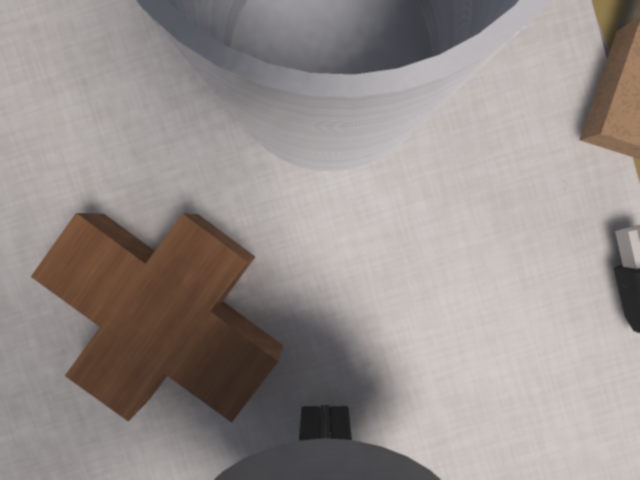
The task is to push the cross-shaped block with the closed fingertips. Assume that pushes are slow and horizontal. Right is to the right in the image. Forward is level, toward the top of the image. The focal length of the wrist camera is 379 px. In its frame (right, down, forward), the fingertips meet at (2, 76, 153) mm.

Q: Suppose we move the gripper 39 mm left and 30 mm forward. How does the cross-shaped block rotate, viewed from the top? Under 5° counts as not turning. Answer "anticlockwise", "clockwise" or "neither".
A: neither

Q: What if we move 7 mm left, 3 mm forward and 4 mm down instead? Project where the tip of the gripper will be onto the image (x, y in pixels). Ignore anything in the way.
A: (307, 415)

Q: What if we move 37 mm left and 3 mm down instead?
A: (236, 424)

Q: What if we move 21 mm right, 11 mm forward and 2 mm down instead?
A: (376, 398)
